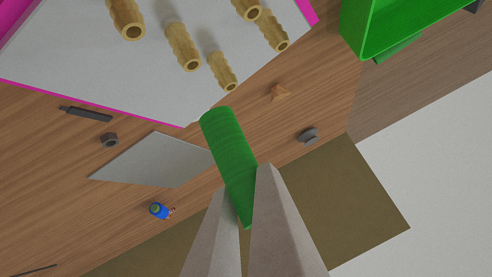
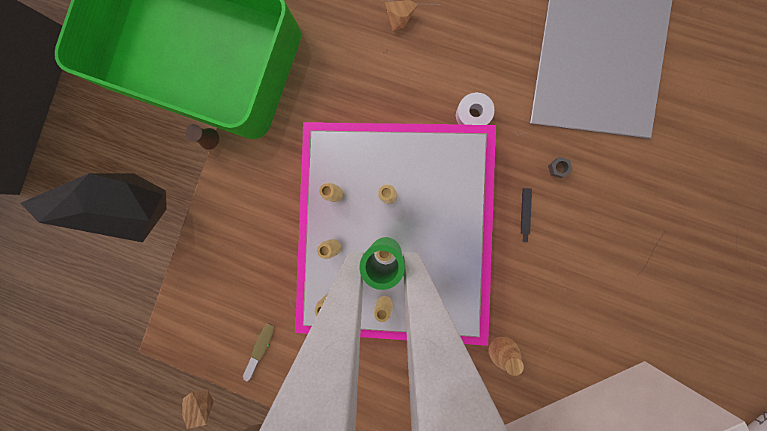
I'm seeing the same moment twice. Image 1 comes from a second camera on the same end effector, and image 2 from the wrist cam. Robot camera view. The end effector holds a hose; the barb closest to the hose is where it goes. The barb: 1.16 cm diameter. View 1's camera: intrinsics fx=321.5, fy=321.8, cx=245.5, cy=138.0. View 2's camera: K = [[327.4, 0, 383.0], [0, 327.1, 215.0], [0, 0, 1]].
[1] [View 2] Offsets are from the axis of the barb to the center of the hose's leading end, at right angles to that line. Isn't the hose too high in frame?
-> Yes
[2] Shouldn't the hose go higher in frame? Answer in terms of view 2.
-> No
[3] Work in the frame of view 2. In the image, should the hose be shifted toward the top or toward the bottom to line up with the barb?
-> Toward the bottom
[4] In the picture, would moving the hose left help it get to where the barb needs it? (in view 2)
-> Yes
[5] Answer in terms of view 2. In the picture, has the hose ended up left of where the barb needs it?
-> No
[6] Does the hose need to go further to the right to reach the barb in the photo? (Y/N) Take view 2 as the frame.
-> N
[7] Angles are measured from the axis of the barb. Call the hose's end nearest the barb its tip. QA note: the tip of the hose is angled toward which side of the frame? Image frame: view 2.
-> Left
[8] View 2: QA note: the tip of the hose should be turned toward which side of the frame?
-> Right
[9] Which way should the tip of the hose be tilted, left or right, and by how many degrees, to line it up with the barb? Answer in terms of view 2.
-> Right, 3 degrees
